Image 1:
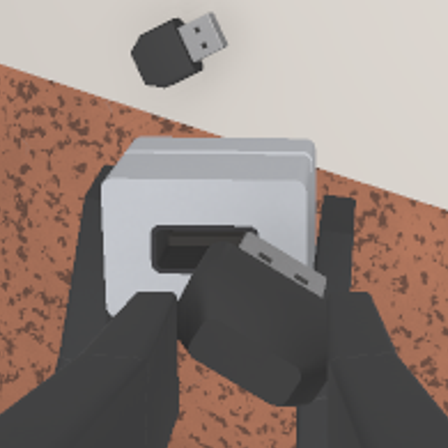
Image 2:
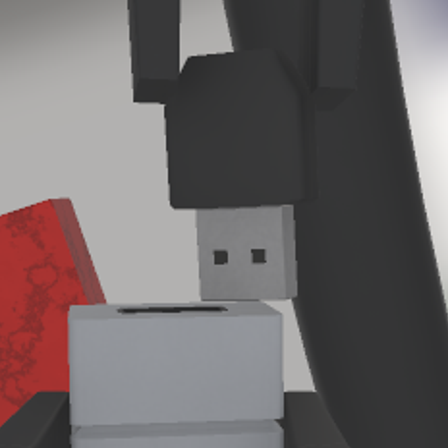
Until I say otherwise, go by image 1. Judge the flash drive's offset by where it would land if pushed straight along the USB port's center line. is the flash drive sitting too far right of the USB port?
yes

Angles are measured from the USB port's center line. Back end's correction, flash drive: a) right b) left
a

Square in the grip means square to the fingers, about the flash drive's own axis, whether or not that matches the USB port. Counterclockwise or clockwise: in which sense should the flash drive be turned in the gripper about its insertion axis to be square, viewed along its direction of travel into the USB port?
Counterclockwise

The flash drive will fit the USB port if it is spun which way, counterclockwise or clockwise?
counterclockwise

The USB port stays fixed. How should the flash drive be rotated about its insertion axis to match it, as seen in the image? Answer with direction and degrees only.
counterclockwise 31 degrees
